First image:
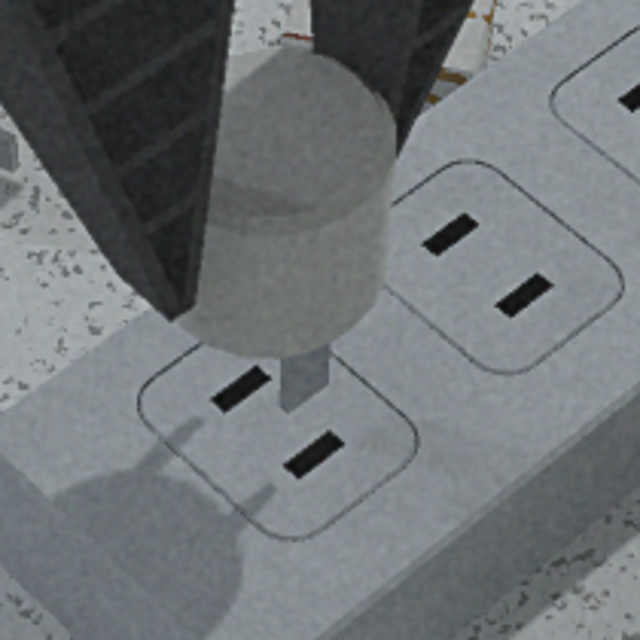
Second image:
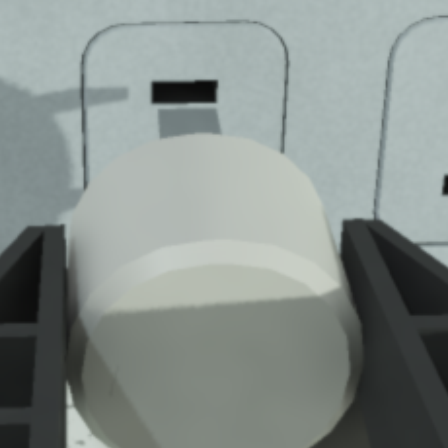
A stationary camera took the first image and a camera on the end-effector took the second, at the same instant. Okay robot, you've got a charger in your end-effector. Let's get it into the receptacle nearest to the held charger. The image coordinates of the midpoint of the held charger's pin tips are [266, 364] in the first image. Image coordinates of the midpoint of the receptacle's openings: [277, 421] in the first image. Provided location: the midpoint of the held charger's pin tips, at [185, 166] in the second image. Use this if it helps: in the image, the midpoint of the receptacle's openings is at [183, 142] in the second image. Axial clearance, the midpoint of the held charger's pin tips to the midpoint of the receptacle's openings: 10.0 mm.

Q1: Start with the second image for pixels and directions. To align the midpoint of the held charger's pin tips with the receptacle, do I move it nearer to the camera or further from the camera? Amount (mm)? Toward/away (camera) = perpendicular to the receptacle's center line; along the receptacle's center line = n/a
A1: 1.8 mm further

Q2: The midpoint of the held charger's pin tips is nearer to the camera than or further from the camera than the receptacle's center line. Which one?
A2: nearer

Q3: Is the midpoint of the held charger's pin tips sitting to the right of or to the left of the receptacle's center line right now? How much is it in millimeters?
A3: 0.1 mm left

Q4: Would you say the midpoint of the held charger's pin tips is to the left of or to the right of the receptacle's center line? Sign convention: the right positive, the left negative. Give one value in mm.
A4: -0.1

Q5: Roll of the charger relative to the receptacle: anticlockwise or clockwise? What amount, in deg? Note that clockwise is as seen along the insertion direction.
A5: 0 degrees
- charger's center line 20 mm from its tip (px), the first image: [269, 256]
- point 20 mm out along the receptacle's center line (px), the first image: [280, 319]
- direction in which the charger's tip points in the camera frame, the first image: [-0.01, 0.56, 0.83]
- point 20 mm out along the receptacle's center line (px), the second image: [195, 223]
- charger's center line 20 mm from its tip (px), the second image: [198, 255]
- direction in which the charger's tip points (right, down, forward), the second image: [-0.01, -0.54, 0.84]
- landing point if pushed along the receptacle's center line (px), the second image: [180, 128]
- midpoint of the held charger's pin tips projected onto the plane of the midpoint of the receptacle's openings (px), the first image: [264, 414]

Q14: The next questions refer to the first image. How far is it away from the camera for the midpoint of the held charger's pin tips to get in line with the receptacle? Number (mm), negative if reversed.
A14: -1.0

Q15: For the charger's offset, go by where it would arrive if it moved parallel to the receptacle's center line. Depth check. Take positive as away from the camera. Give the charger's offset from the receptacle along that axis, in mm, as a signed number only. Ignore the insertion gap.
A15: +1.0
